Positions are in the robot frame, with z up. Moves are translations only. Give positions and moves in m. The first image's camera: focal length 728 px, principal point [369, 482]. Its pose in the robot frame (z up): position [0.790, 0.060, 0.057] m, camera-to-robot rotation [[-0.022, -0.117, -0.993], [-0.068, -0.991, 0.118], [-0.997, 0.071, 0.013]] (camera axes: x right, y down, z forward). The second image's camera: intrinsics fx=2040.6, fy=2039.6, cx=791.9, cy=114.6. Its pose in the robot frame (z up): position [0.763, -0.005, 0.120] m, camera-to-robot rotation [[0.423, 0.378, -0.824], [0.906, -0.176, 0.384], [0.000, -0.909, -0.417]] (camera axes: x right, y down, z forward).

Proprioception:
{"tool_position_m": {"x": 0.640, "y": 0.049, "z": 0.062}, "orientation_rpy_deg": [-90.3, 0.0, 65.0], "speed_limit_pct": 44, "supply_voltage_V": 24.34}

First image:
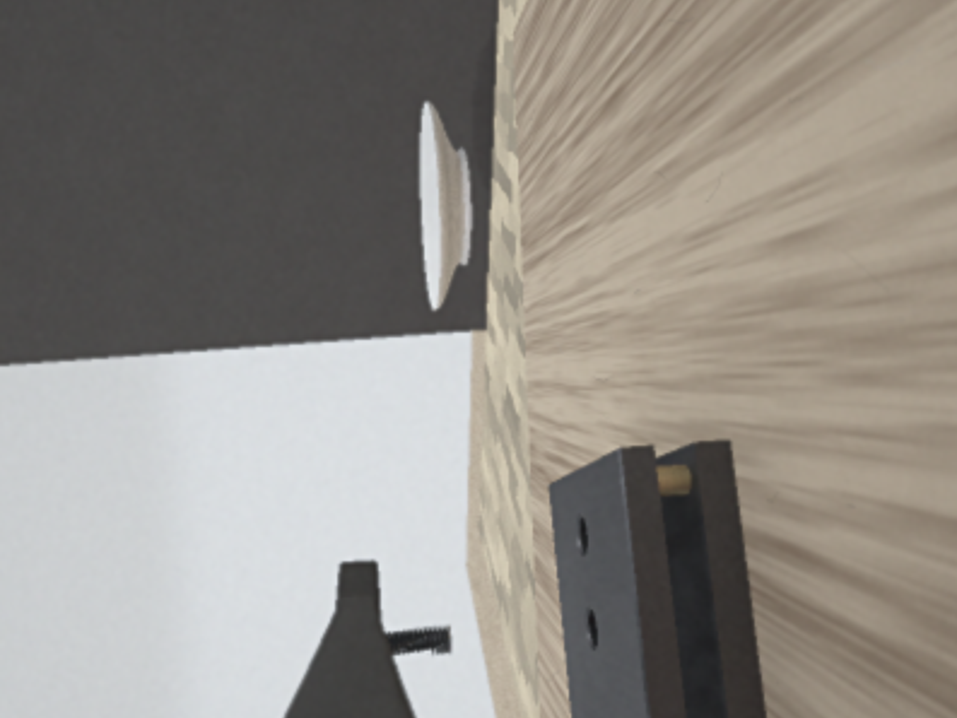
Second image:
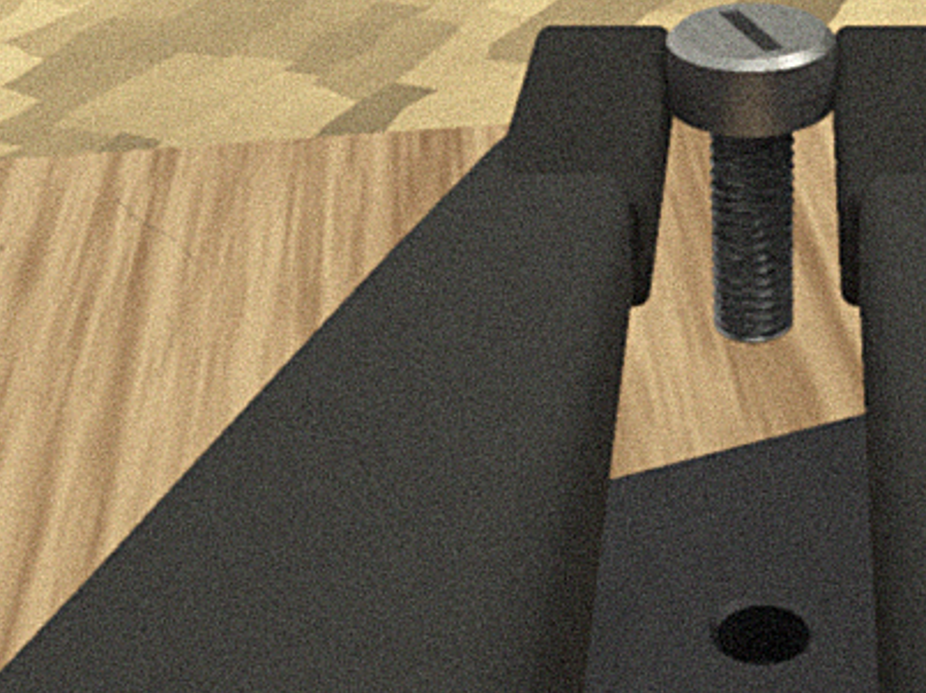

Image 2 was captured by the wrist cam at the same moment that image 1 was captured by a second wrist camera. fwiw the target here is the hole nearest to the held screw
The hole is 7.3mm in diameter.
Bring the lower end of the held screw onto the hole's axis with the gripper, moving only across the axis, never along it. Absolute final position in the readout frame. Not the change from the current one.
{"x": 0.640, "y": 0.049, "z": 0.062}
